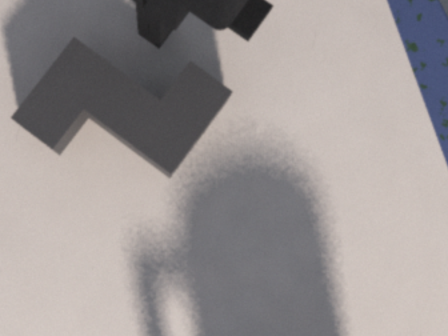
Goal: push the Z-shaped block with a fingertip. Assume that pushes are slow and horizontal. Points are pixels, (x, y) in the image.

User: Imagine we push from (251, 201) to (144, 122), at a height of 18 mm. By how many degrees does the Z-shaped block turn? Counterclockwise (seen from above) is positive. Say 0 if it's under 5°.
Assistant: 0
